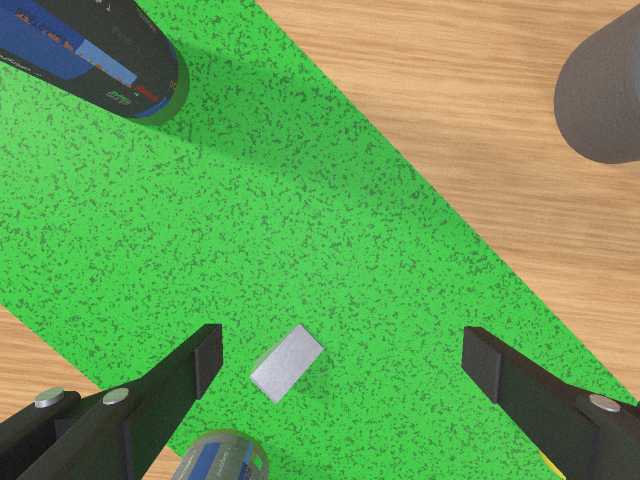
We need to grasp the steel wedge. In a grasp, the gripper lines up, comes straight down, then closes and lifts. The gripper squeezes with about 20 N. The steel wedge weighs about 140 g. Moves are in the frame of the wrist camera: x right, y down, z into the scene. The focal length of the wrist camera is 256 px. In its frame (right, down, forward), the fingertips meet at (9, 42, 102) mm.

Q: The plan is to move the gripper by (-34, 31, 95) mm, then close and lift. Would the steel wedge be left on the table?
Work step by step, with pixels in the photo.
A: Open fingertips: (225, 334) and (348, 335)
Their height above the table: 11 mm
Way in: clear.
The fingers overlap it by 1 mm from their tips.
They only catch its edge, so the first finger pushes it aside.
Answer: Yes.

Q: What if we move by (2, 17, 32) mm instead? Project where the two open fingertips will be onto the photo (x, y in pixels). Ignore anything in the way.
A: (250, 351) and (432, 354)

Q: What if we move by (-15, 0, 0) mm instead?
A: (185, 344) and (424, 346)

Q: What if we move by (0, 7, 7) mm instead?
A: (229, 354) and (453, 356)

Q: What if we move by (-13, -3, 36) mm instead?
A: (224, 310) and (400, 312)

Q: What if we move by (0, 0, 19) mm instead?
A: (237, 328) and (440, 330)

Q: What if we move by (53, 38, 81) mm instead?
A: (339, 350) and (472, 352)

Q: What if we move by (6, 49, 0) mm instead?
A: (238, 467) and (477, 471)

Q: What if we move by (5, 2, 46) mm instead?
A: (261, 315) and (425, 317)
